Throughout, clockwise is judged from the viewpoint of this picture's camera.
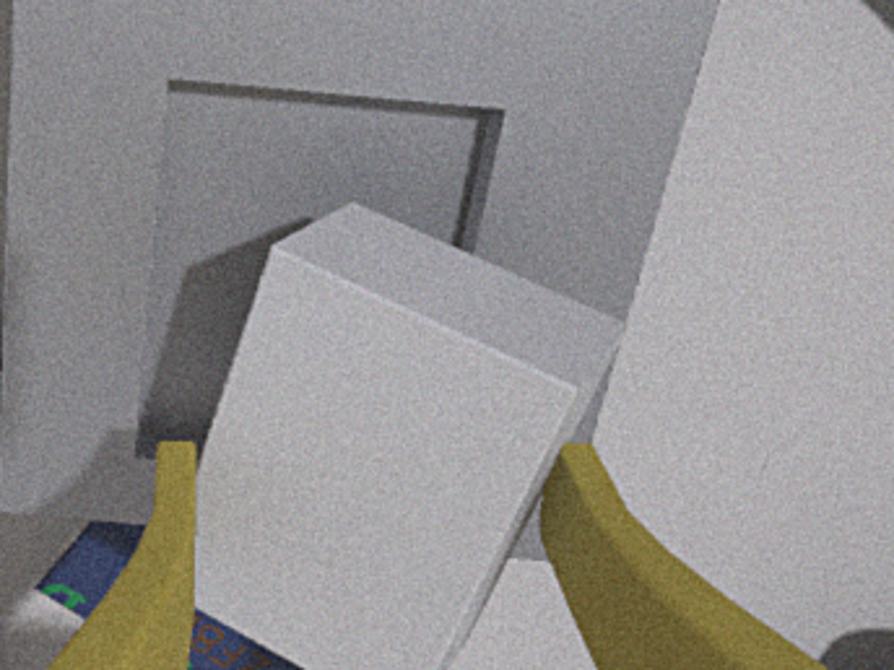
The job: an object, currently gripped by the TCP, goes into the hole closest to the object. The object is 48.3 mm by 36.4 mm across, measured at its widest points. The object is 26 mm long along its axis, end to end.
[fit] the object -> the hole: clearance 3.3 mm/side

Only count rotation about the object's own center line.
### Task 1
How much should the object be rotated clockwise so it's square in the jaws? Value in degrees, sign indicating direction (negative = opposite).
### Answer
-18
